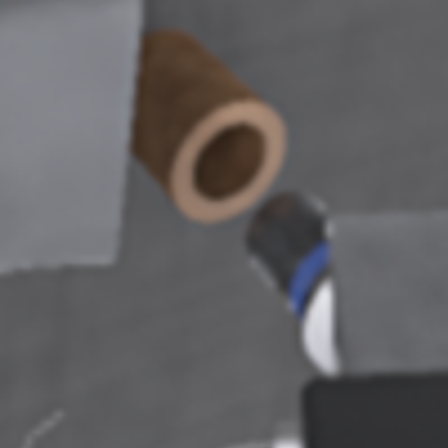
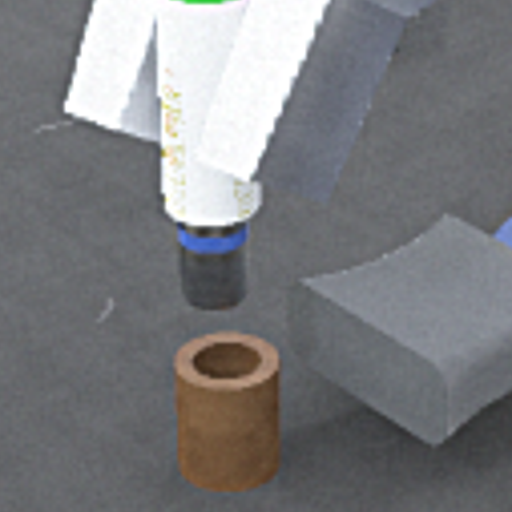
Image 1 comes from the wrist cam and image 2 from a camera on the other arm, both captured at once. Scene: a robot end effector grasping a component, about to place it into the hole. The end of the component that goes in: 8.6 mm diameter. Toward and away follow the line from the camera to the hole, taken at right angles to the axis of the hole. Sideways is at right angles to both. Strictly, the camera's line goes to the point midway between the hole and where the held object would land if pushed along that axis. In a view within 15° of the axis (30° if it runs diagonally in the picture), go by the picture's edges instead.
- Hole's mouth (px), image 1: (229, 161)
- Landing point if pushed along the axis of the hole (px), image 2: (216, 355)
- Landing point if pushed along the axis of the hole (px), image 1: (230, 176)
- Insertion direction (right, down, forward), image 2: [0.02, 0.85, 0.53]
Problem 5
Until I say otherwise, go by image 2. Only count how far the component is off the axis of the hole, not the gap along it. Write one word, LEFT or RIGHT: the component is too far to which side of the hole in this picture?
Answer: LEFT
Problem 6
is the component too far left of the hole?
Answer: yes
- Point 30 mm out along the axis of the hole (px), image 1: (410, 345)
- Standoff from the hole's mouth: 9 mm
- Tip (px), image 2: (215, 295)
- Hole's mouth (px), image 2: (226, 360)
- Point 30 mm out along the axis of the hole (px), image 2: (221, 151)
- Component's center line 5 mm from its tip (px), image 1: (307, 255)
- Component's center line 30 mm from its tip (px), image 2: (208, 80)
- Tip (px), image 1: (278, 226)
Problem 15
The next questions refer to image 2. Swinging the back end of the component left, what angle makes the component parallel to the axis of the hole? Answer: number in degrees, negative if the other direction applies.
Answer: 0
